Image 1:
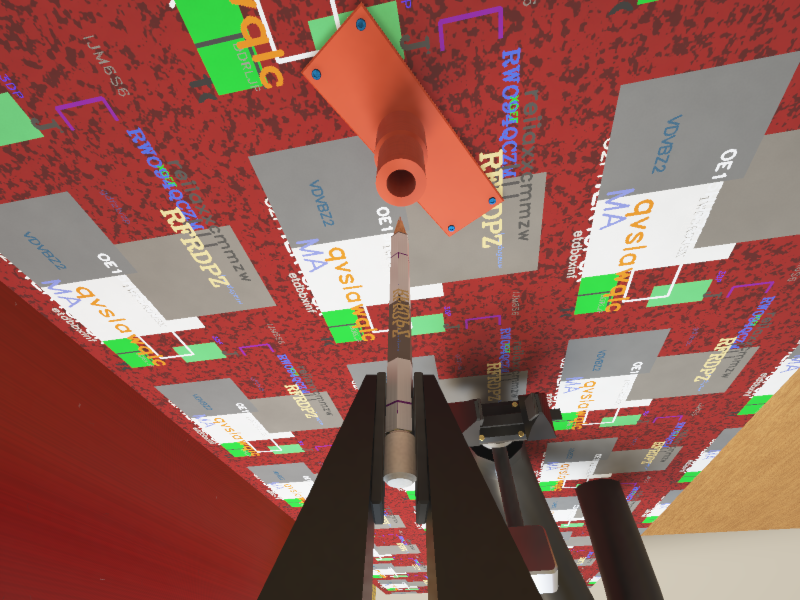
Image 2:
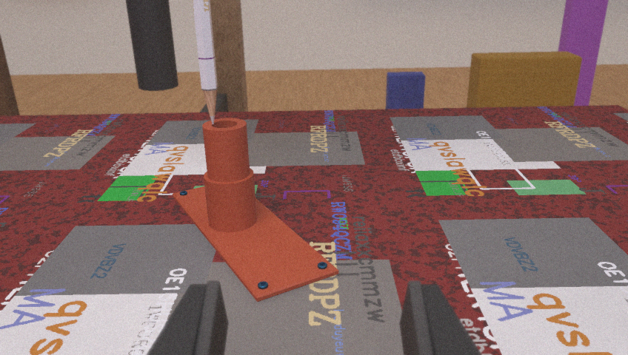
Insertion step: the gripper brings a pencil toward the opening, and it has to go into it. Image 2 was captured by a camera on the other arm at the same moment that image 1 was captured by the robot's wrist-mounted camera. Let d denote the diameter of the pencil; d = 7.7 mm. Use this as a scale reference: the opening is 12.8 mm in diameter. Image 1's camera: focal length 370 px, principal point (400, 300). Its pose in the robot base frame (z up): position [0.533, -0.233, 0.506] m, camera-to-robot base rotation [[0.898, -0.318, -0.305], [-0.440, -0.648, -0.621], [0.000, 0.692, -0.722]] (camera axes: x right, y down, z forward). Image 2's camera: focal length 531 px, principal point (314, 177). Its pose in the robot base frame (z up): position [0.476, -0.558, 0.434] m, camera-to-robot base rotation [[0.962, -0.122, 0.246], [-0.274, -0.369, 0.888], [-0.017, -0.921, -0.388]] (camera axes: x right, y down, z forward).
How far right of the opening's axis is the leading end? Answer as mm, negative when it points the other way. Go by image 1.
-0.5
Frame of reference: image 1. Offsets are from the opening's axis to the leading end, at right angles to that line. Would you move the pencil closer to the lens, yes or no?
Yes
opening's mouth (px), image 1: (401, 183)
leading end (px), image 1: (399, 217)
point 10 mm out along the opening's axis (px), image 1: (401, 195)
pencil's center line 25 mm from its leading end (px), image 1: (399, 250)
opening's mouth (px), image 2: (224, 124)
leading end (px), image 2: (213, 123)
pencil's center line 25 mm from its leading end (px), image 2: (208, 71)
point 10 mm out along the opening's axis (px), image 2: (222, 104)
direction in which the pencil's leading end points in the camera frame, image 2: [0.02, 0.92, 0.39]
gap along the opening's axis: 4.4 mm
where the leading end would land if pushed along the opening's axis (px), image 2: (213, 132)
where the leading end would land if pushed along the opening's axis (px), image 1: (399, 212)
